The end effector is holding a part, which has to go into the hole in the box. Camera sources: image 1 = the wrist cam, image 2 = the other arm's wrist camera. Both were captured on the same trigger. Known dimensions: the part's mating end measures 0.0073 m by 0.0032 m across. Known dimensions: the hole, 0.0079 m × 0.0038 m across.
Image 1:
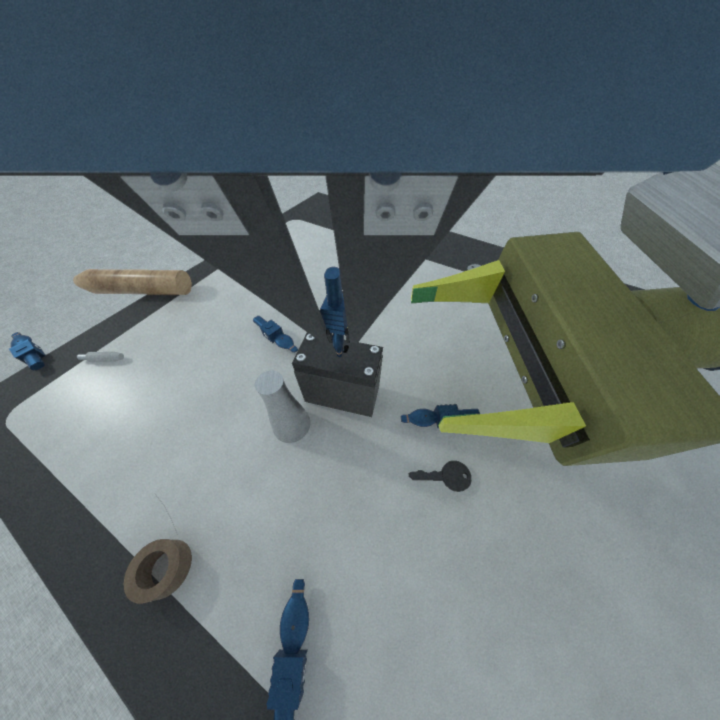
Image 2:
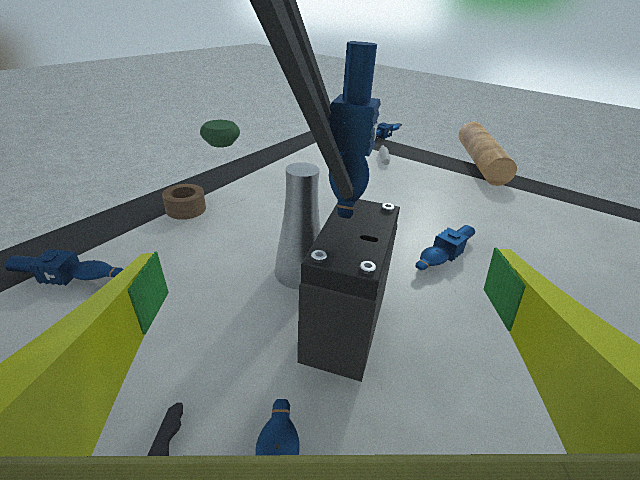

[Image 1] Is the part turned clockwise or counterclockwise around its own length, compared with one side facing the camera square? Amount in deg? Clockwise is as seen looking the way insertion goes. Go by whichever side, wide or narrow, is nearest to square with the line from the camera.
Hard to tell from this view: somewhere between 45° clockwise and 14° clockwise. I'd look again from closer, or from another side.
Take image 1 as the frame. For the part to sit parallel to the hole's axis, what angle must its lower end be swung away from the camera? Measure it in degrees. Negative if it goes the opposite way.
0
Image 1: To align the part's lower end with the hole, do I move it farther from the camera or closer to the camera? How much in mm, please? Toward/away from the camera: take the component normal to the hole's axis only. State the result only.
farther, 11.0 mm
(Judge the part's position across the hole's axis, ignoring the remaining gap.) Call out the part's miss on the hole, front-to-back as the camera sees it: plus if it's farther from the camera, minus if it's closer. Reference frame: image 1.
-11.0 mm
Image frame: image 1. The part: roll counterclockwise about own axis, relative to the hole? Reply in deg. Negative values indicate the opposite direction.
1
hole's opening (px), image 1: (345, 348)
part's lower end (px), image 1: (340, 354)
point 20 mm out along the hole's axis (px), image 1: (344, 330)
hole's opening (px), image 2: (369, 238)
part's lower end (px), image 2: (344, 216)
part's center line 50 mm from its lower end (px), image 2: (356, 95)
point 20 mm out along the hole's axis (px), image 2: (375, 197)
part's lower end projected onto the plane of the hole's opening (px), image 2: (342, 232)
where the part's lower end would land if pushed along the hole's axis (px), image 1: (341, 361)
